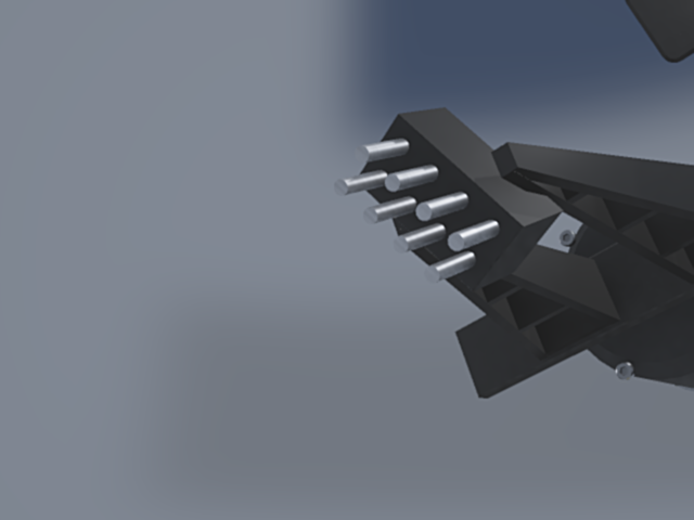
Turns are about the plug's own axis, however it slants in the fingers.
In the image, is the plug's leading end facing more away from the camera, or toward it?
Toward
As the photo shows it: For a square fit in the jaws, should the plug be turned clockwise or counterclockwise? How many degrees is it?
20 degrees clockwise
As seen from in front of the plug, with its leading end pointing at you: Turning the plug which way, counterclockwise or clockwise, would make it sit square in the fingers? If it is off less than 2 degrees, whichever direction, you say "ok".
Clockwise
